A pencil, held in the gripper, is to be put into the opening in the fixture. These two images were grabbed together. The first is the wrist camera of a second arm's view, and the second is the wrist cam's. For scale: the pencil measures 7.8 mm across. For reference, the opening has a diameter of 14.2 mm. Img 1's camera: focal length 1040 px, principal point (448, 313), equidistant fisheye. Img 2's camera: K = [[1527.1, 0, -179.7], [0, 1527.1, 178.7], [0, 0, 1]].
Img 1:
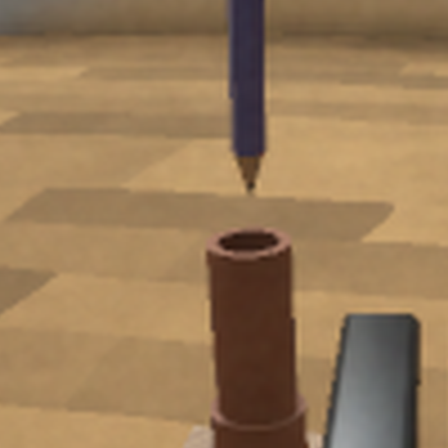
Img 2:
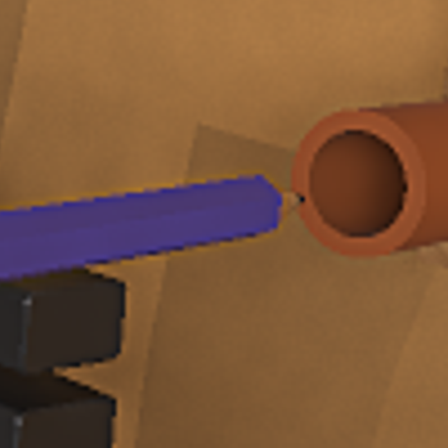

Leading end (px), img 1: (250, 194)
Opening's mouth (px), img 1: (248, 241)
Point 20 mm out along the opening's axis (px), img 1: (245, 155)
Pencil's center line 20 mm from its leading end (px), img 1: (247, 105)
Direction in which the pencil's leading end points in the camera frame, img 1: [-0.03, 0.91, 0.41]
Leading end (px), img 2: (302, 198)
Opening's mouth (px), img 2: (356, 184)
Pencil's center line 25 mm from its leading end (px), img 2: (176, 219)
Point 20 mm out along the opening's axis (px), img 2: (264, 198)
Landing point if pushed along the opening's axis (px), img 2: (352, 190)
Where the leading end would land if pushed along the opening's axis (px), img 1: (252, 242)
